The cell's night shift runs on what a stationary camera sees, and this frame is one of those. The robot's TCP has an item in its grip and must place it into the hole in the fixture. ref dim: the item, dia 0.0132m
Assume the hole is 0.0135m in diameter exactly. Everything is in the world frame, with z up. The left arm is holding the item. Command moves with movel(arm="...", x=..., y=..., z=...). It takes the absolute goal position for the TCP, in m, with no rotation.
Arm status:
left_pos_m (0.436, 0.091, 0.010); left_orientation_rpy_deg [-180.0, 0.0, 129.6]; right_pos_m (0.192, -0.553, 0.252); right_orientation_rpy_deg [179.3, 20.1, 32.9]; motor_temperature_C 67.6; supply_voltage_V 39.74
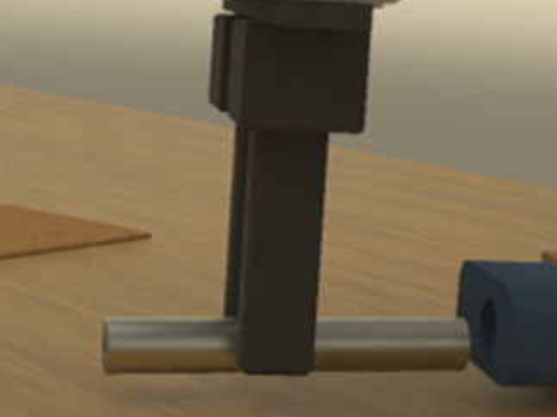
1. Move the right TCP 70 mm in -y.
movel(arm="right", x=0.192, y=-0.623, z=0.252)

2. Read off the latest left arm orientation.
[-180.0, 0.0, 129.6]
